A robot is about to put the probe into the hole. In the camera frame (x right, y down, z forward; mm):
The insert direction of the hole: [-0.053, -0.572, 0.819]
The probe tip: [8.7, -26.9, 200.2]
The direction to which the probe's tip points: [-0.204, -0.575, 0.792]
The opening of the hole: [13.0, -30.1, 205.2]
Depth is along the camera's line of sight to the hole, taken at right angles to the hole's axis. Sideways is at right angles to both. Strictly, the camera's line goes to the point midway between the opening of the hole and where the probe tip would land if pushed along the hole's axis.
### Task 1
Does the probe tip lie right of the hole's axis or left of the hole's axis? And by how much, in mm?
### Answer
4 mm left

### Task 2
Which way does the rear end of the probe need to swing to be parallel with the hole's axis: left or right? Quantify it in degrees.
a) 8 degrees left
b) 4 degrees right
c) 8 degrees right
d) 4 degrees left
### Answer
a

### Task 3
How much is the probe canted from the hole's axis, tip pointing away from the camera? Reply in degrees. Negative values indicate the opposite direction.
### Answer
-3

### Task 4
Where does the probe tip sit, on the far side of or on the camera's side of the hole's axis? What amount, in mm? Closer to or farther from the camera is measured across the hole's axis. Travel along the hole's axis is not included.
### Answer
1 mm to the camera's side
